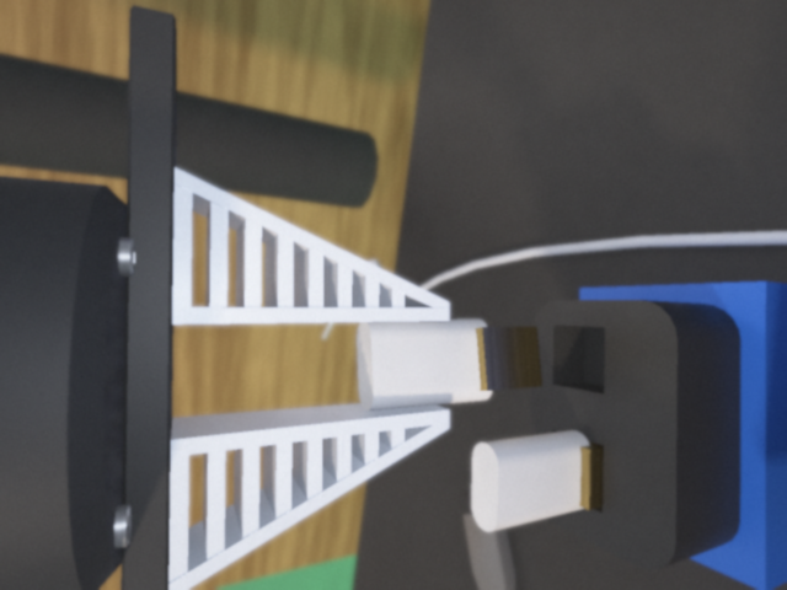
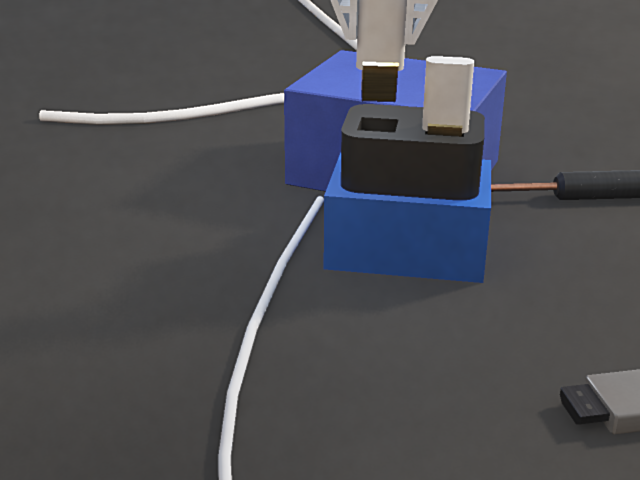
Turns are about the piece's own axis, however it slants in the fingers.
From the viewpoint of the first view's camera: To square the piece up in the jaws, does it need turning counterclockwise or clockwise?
clockwise
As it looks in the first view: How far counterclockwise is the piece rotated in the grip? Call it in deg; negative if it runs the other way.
7.7
